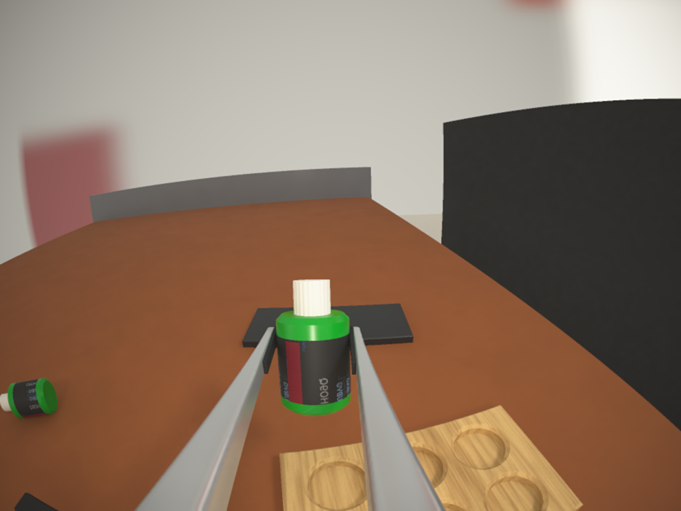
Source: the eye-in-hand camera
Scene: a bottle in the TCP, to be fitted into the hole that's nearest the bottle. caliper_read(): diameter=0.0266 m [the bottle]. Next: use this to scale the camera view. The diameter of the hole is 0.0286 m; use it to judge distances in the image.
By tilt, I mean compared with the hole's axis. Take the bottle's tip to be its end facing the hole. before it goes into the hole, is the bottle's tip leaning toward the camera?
yes
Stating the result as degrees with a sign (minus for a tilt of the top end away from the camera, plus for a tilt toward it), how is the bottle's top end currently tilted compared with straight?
-19.3°
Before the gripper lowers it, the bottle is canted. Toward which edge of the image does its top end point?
Right
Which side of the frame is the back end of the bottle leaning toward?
Right
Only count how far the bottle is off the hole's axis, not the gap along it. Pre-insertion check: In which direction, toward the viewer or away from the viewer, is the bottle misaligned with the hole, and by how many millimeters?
Away from the viewer, 7.4 mm
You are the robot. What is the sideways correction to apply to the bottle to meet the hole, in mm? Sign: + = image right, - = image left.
+5.9 mm
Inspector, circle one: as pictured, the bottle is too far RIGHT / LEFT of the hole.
Left
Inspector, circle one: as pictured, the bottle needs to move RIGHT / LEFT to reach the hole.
Right
